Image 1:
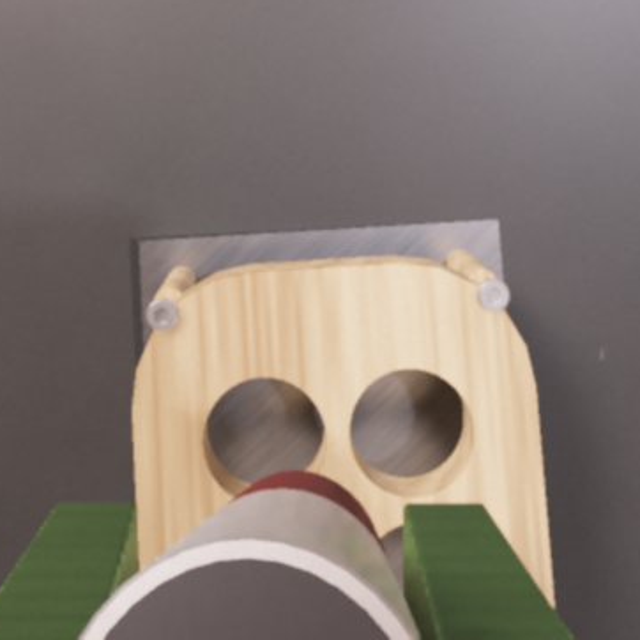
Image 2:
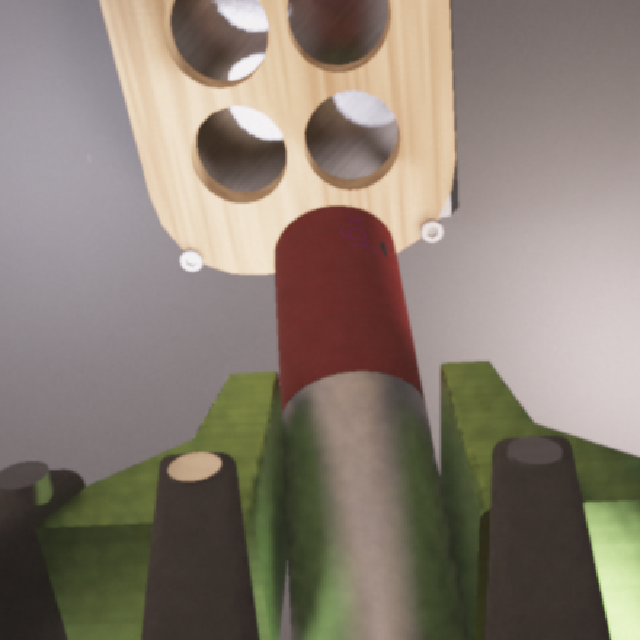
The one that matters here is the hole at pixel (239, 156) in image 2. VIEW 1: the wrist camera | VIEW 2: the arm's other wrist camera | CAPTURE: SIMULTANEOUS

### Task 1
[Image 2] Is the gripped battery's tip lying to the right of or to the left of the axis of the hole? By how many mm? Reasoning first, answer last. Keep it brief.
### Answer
Tip at (334, 253), hole at (239, 156)
Gap along the axis ≈ 47.1 mm
Pushed straight in, it lands at (331, 163)
Its miss has a component of 91.9 px to the right
Scale that way ≈ 5.01 px/mm
Offset = 91.9 / 5.01 = 18.3 mm
Answer: 18.3 mm right

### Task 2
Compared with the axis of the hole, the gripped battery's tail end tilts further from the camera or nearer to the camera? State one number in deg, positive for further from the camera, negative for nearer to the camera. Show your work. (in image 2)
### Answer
Tip at (334, 253)
50 mm back along its center line: (369, 549)
If it were straight, that would be at (341, 451)
The difference has a component of 109.9 px further from the camera
At about 7.47 px/mm, that's 109.9 / 7.47 = 14.7 mm
Its tail end leans asin(14.7 / 50) = 17° that way, so its tip points nearer to the camera
Answer: 17

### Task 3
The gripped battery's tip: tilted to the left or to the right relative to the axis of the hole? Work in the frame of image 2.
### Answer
left
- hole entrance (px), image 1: (411, 432)
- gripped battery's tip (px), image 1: (297, 566)
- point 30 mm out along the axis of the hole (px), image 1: (444, 519)
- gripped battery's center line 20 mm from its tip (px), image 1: (289, 599)
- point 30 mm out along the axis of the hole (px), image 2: (223, 207)
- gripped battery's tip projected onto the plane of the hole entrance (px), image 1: (293, 415)
